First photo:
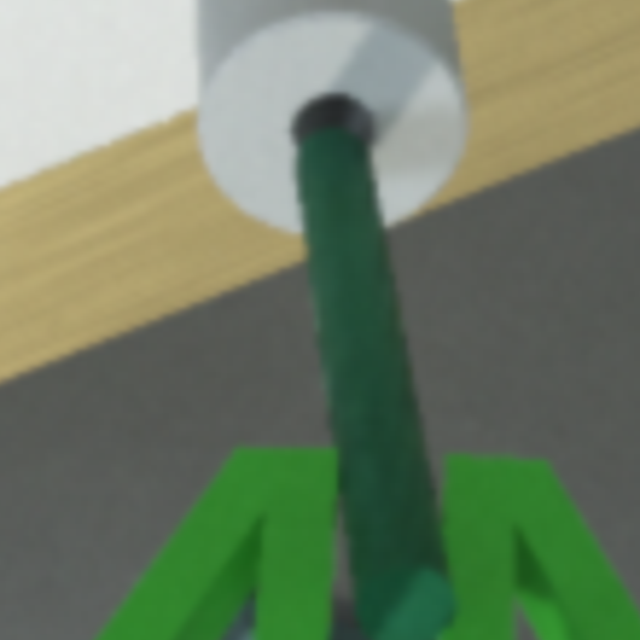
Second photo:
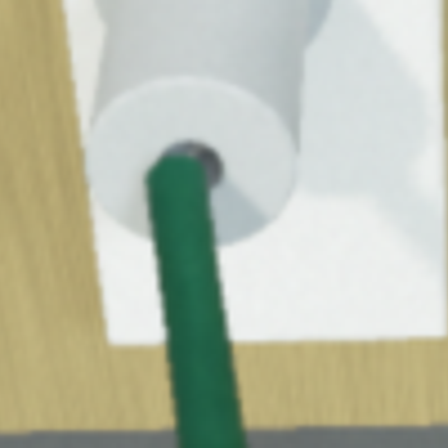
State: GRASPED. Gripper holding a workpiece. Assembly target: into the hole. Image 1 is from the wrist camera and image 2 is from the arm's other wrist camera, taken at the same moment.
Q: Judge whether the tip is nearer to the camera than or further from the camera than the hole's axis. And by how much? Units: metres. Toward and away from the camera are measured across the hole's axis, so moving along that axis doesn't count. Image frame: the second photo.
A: 0.000 m
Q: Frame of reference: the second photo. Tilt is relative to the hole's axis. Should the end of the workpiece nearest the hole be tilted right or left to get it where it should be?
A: right
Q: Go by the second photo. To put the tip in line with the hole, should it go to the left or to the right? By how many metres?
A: Right, 0.001 m
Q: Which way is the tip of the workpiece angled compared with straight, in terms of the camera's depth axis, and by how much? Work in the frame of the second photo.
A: Toward the camera, 3.6°
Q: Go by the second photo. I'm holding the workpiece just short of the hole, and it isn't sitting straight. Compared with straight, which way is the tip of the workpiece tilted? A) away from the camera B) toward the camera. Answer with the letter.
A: B
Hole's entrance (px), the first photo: (334, 129)
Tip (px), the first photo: (333, 164)
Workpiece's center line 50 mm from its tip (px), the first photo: (404, 599)
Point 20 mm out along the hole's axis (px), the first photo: (352, 331)
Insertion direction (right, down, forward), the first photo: [-0.05, -0.61, 0.79]
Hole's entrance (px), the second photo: (190, 169)
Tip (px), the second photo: (175, 178)
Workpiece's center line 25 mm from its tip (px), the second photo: (208, 417)
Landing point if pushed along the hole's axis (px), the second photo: (177, 162)
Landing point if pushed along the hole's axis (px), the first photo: (331, 145)
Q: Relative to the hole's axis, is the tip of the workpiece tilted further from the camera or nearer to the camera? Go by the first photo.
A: Further
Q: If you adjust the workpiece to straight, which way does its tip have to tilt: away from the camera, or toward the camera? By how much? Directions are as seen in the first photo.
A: Toward the camera, 10.1 degrees
